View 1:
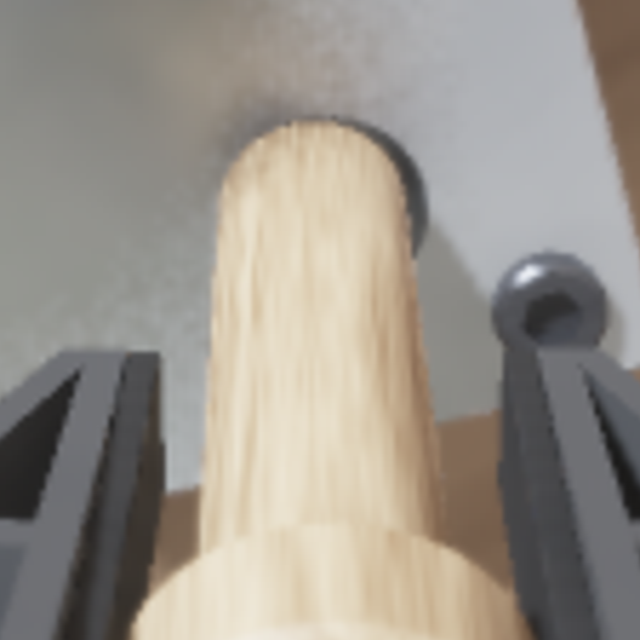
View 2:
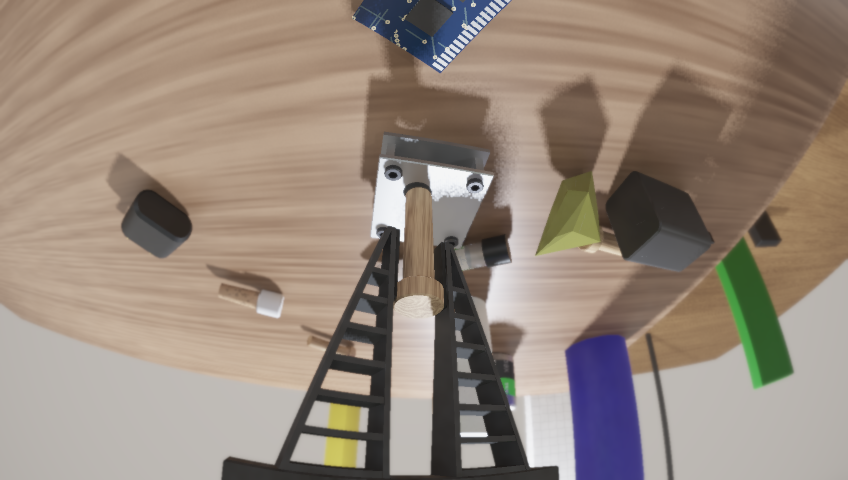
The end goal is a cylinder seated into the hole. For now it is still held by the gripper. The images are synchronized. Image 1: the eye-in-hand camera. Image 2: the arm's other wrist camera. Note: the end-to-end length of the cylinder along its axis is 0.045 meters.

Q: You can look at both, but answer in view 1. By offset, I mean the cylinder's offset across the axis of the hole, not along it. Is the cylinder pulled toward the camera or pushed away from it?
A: pulled

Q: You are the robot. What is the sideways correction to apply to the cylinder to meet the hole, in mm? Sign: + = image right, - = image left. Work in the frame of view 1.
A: +1 mm

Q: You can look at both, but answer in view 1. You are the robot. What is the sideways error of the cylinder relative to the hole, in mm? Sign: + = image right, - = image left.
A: -1 mm

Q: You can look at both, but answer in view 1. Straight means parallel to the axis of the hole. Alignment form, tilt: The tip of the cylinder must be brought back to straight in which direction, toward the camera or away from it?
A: The tip must be brought back 4° away from the camera.
